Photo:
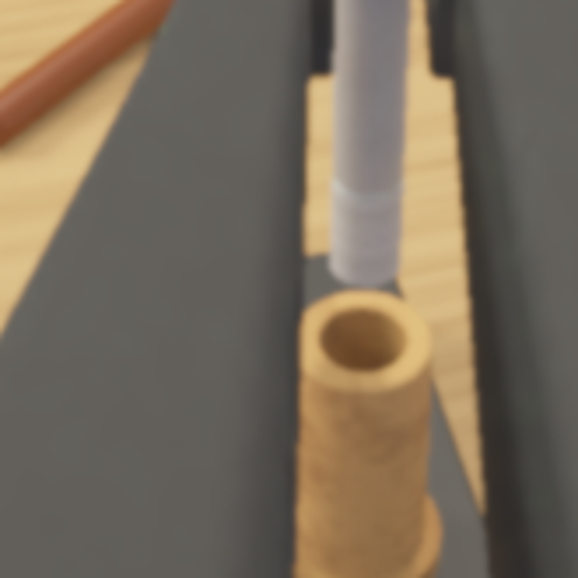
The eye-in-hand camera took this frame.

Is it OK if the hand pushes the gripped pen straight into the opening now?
Yes. It's lined up and straight, so guide it straight in.
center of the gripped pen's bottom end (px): [365, 269]
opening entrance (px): [363, 337]
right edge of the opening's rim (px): [407, 339]
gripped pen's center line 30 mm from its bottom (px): [372, 48]
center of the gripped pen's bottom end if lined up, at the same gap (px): [365, 267]
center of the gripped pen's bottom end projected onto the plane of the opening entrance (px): [363, 340]
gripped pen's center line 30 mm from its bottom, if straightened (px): [370, 48]
